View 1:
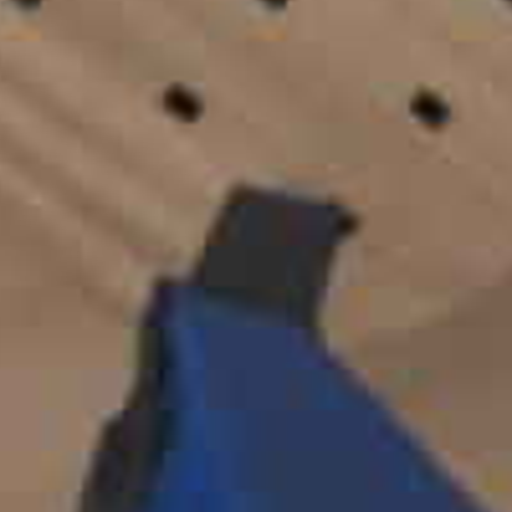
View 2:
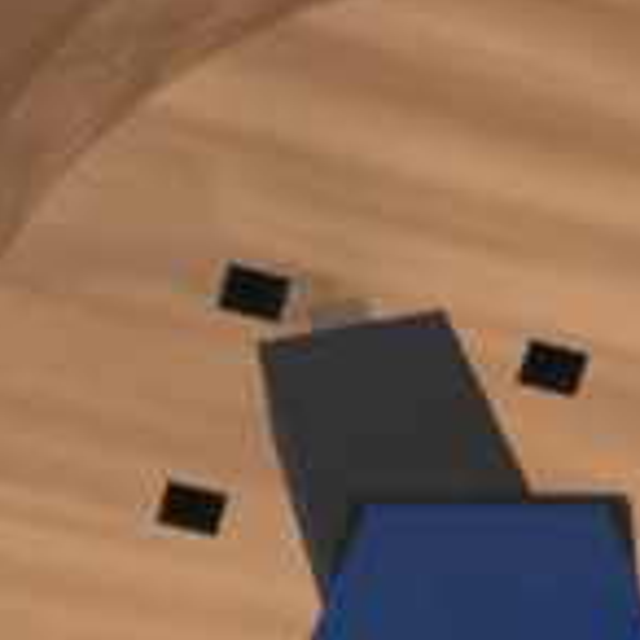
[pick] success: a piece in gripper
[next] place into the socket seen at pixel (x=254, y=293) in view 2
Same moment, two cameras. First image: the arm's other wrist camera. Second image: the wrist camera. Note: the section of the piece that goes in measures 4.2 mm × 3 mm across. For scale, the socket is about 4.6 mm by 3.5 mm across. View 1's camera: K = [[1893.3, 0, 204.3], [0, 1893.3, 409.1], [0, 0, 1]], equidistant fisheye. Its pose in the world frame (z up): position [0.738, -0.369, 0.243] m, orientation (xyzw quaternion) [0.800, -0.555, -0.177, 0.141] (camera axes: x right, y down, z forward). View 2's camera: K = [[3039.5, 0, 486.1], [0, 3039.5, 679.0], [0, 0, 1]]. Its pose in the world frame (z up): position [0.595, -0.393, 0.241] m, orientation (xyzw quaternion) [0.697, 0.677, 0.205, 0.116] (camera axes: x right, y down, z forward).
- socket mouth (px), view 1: [338, 219]
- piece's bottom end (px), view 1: [296, 193]
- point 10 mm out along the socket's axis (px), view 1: [333, 249]
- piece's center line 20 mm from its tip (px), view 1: [273, 252]
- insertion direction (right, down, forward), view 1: [0.13, -0.42, 0.90]
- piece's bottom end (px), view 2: [337, 321]
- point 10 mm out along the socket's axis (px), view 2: [263, 341]
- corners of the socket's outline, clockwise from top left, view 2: [229, 263], [292, 278], [278, 324], [216, 308]
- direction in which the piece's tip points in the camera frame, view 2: [-0.17, -0.43, 0.89]
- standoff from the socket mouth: 1 mm
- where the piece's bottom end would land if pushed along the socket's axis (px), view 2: [335, 314]
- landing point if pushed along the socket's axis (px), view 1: [297, 188]

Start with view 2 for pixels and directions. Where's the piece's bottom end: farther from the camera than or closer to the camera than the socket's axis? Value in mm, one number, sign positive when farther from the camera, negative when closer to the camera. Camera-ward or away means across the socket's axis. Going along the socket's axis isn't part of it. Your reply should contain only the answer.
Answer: 3

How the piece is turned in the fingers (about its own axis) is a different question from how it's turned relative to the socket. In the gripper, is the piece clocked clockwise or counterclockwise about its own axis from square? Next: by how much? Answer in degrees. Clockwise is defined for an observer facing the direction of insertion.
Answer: 7° counterclockwise

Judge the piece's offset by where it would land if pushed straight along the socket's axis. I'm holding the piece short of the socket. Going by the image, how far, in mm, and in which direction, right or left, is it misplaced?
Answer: 5 mm, right

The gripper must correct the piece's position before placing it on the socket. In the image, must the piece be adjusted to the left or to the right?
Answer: To the left

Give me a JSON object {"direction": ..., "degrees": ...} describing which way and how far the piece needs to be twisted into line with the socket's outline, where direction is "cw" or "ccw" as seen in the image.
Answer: {"direction": "cw", "degrees": 25}

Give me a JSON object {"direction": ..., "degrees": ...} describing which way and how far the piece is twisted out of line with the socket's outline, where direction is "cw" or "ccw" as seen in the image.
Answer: {"direction": "ccw", "degrees": 25}

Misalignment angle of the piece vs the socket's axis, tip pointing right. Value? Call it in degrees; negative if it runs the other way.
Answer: -2
